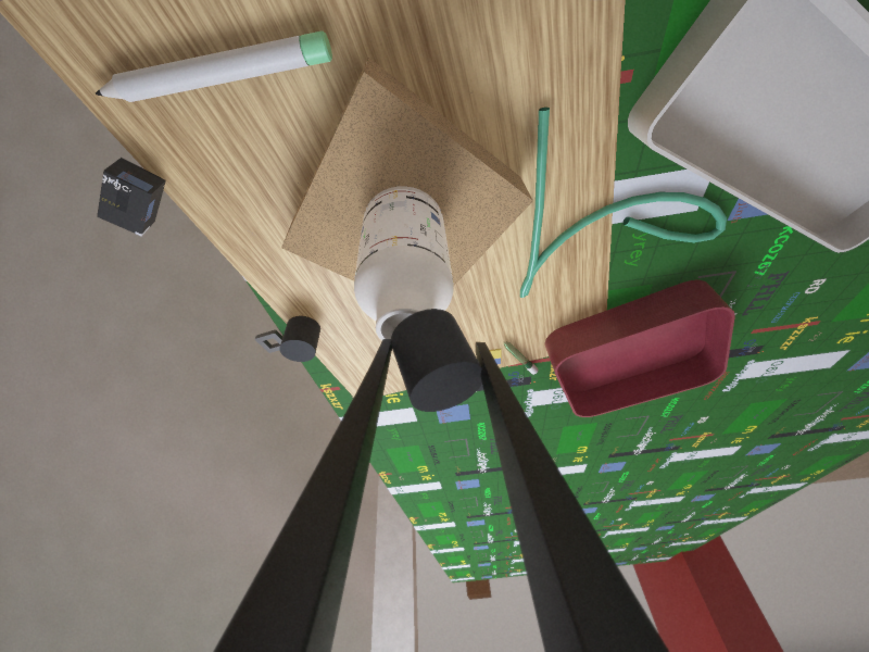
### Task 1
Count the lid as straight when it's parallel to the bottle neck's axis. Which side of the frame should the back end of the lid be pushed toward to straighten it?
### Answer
Left
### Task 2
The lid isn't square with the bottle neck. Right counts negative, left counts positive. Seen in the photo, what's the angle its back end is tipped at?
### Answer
-15.5°
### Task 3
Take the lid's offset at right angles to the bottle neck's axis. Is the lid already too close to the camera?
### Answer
Yes
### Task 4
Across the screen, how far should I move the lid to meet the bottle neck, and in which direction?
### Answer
9 mm to the left
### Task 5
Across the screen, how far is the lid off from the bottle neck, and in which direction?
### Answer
9 mm to the right
